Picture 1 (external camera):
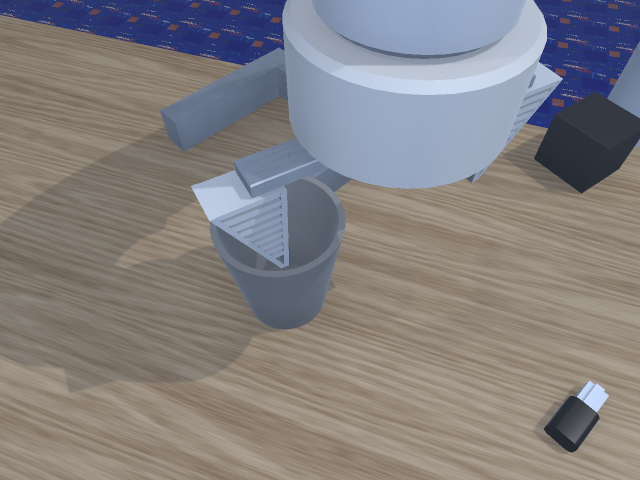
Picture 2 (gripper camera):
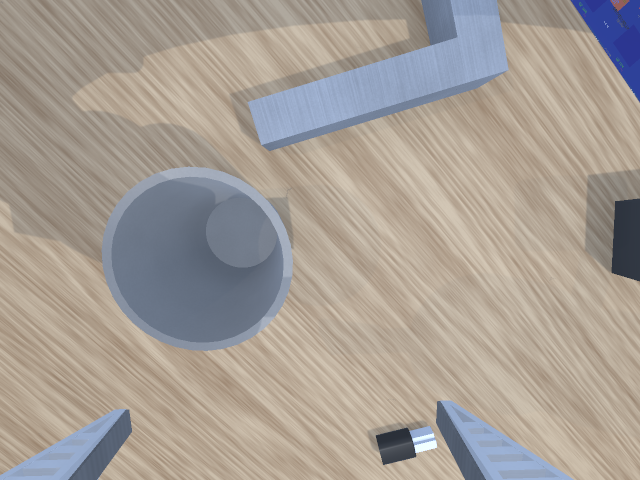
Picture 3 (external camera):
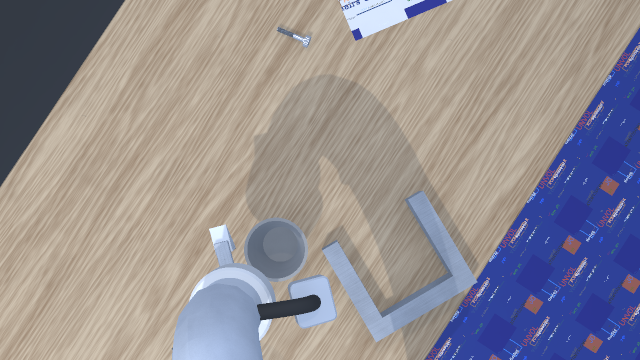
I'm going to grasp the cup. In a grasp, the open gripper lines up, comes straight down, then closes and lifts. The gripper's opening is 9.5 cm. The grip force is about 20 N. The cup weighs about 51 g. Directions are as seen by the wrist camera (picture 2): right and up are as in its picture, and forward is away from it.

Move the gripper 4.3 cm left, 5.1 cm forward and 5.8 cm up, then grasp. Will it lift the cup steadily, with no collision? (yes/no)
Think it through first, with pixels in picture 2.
Open fingertips: (104, 235) and (306, 232)
Their height above the table: 4.5 cm
Way in: clear.
The fingers overlap it by 3.3 cm from their tips.
Width at the pads: 6.9 cm
Once gripped, the pads press on it about 5° from head-on.
Weight: about 51 g
Center of mass: (227, 243), 0.6 cm horizontally from the middle of where it's gripped
The pads can hold that.
Answer: yes
